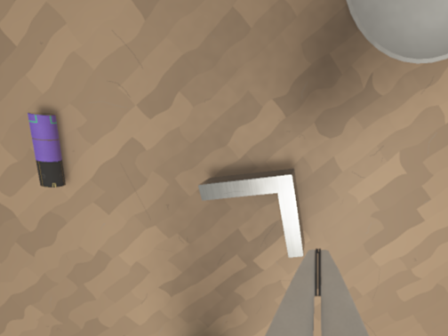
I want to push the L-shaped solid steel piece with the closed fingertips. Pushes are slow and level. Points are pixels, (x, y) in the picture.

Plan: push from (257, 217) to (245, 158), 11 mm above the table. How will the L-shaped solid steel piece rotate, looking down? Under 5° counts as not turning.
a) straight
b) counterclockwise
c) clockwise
c
